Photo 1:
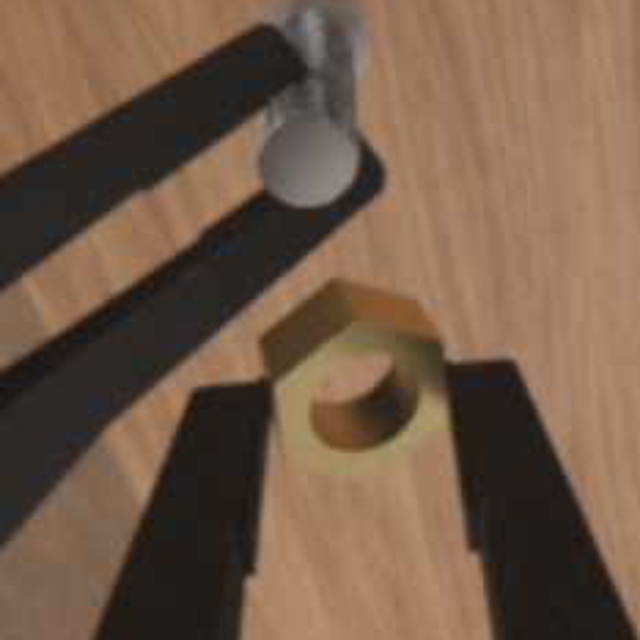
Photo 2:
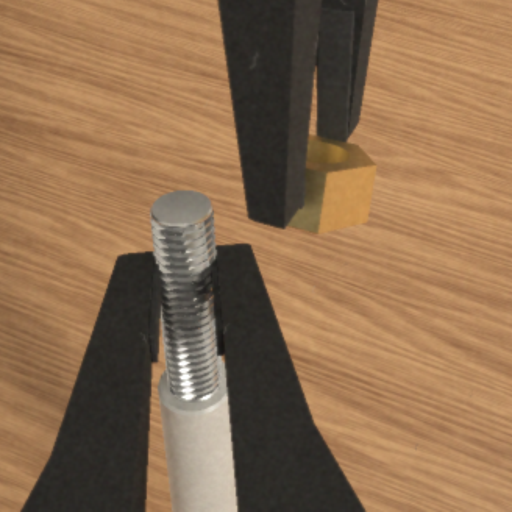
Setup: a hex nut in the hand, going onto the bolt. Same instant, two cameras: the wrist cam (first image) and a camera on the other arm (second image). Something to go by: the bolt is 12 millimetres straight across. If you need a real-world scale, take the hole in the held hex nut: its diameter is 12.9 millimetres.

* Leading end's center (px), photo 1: (342, 355)
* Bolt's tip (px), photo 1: (306, 162)
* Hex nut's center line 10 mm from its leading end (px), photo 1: (365, 402)
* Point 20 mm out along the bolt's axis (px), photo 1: (300, 241)
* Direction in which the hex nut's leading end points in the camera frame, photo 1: [-0.37, -0.36, 0.86]
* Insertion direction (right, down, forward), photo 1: [-0.12, -0.37, 0.92]
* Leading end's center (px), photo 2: (303, 207)
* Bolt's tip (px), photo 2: (181, 206)
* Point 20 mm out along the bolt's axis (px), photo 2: (173, 109)
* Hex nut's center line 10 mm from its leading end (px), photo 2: (311, 151)
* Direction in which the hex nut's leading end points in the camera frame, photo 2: [-0.12, 0.97, 0.23]
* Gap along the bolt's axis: 5 mm
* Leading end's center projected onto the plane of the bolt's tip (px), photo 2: (303, 230)
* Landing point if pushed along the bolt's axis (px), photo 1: (342, 333)
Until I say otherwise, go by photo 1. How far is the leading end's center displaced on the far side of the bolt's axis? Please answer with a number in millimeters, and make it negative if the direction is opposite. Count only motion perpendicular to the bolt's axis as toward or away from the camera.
23
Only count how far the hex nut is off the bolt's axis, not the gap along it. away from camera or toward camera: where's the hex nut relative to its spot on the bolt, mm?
away from camera, 23 mm
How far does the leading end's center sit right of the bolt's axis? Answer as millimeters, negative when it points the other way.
5
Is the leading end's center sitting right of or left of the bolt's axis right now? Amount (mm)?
Right, 5 mm
